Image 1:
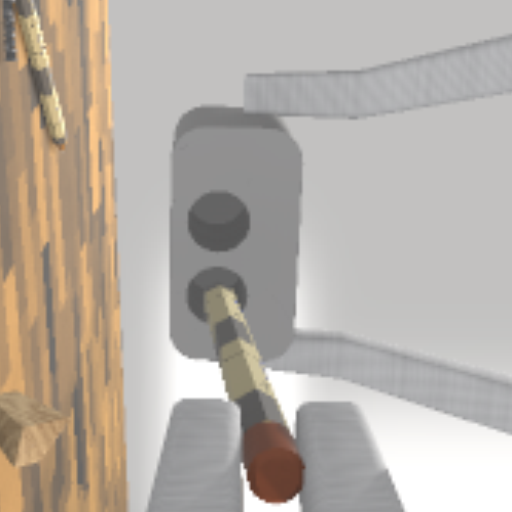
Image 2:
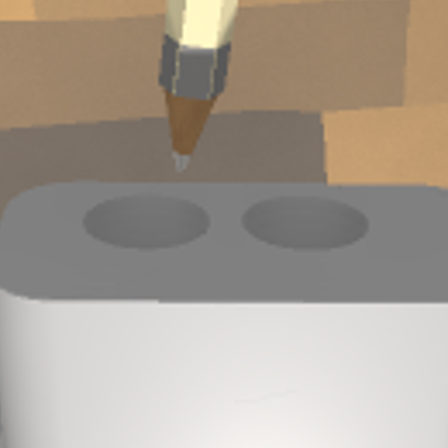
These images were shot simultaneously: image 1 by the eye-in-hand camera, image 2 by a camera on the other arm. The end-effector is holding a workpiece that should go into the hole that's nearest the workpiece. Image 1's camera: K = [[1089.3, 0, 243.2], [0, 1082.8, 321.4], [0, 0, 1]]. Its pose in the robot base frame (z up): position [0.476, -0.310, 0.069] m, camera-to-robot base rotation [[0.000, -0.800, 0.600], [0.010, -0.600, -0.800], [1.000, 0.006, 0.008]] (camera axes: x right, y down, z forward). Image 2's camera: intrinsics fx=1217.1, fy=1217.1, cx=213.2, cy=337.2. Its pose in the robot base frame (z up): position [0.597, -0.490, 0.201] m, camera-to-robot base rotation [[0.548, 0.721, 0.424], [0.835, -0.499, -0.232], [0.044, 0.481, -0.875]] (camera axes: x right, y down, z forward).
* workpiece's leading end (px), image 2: (180, 171)
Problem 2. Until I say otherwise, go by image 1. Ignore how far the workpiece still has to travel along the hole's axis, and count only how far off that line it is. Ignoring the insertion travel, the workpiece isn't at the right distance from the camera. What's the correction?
Move it farther from the camera.
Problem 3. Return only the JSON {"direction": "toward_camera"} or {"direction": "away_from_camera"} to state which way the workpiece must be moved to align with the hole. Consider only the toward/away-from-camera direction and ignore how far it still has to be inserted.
{"direction": "away_from_camera"}
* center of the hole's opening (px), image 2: (146, 220)
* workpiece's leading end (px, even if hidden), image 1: (215, 288)
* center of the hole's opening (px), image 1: (216, 296)
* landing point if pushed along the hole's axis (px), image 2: (180, 218)
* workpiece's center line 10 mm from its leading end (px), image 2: (190, 91)
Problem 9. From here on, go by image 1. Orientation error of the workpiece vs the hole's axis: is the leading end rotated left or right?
left
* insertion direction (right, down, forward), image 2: [-0.02, 0.86, 0.51]
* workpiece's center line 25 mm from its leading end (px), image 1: (221, 308)
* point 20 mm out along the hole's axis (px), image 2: (144, 58)
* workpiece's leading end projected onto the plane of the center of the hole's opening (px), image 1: (214, 280)
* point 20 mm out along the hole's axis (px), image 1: (218, 322)
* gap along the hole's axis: 6.2 mm
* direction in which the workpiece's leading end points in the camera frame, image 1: [-0.09, -0.21, 0.97]
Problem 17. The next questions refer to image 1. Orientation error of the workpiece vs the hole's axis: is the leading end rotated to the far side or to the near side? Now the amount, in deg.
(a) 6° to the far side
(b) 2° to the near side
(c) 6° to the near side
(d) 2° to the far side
a
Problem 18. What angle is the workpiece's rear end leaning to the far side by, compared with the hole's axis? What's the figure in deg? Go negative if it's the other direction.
-6
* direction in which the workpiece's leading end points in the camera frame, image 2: [-0.13, 0.83, 0.54]
